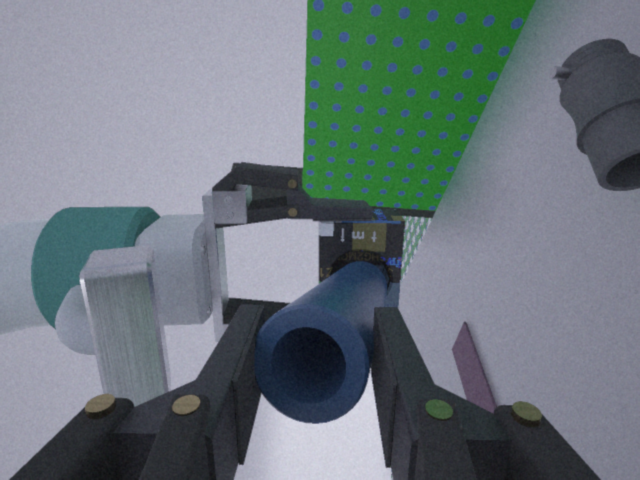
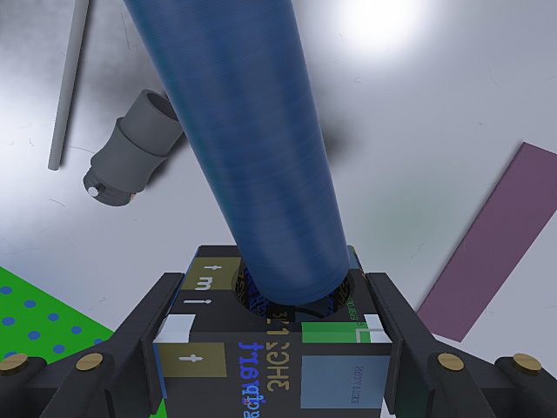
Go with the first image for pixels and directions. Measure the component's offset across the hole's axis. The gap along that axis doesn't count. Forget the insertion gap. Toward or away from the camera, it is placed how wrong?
Too far away from the camera
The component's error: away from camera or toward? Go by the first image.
Away from the camera.
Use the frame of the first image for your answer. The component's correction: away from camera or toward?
Toward the camera.
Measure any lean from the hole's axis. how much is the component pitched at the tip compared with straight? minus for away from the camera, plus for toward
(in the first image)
-18°
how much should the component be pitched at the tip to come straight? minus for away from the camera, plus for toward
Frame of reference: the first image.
+18°
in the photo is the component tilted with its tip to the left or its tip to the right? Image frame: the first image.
right
